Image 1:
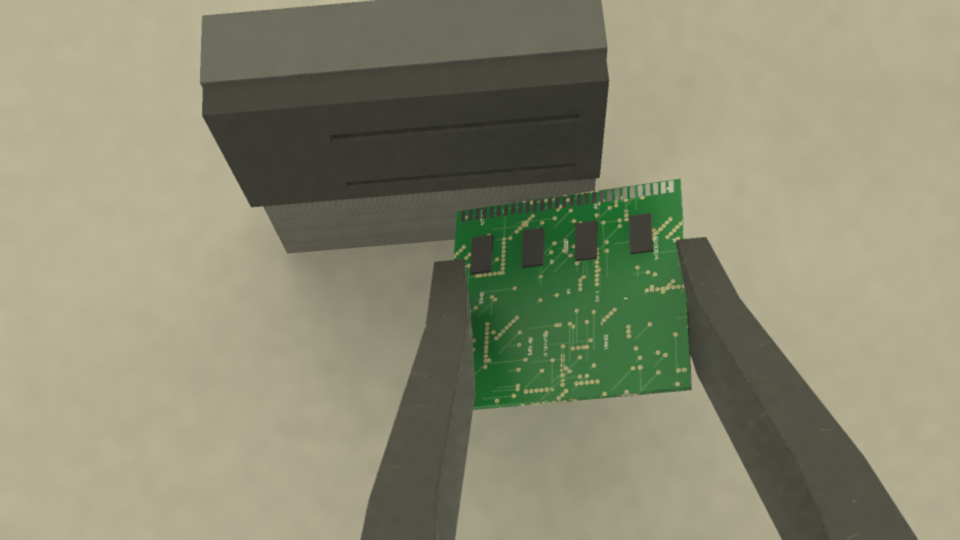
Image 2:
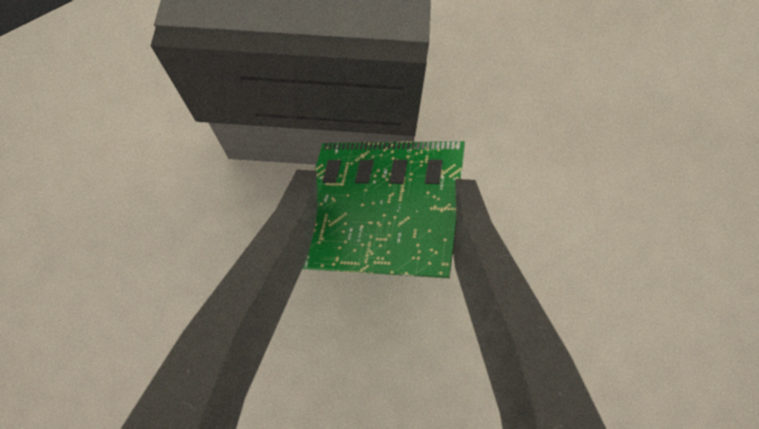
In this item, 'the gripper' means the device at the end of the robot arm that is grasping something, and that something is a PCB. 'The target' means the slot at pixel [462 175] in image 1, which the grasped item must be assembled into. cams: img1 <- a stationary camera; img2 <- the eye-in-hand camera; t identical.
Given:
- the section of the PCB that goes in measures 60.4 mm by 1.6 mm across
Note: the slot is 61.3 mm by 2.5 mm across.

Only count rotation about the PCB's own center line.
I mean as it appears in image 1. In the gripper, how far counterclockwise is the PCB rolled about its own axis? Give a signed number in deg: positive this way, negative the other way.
15
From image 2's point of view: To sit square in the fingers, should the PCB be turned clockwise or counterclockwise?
clockwise
